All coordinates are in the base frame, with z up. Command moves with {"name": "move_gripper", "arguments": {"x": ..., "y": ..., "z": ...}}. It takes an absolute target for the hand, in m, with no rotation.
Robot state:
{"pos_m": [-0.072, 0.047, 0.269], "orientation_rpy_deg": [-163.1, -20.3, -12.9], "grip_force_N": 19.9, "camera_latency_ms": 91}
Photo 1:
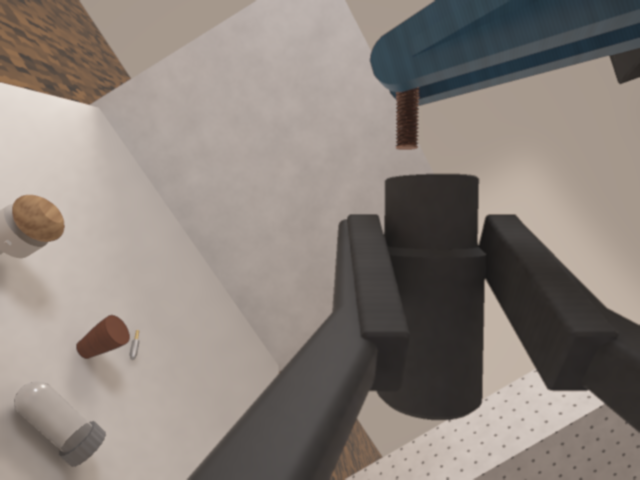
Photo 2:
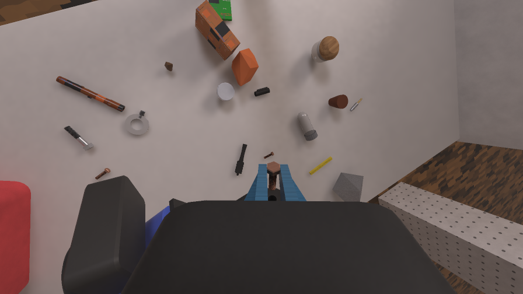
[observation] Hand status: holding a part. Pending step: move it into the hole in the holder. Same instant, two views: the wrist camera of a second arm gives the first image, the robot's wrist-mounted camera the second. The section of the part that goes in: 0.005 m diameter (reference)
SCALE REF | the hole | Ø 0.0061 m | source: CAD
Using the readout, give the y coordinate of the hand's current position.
0.047 m
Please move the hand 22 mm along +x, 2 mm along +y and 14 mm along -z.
{"name": "move_gripper", "arguments": {"x": -0.050, "y": 0.049, "z": 0.255}}
